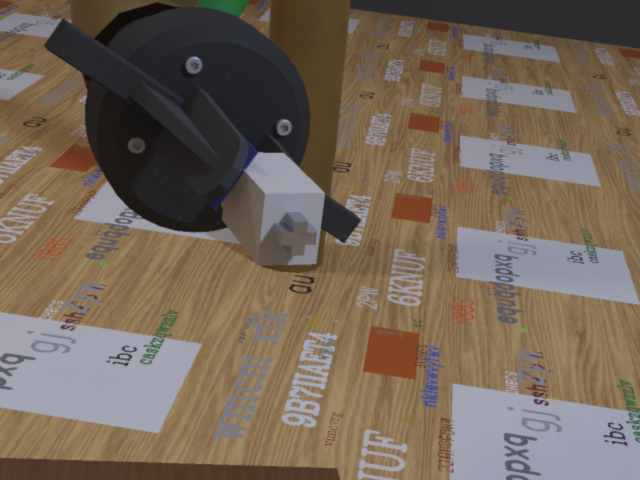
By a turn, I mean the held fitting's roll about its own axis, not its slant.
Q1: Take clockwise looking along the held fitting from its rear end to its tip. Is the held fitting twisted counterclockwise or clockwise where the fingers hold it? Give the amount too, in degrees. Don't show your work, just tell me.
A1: 32° clockwise

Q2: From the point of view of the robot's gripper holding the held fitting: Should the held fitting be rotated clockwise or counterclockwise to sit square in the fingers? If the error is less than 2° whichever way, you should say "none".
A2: Counterclockwise

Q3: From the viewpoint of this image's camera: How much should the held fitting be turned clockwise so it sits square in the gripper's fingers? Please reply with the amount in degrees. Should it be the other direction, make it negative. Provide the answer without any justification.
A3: 32
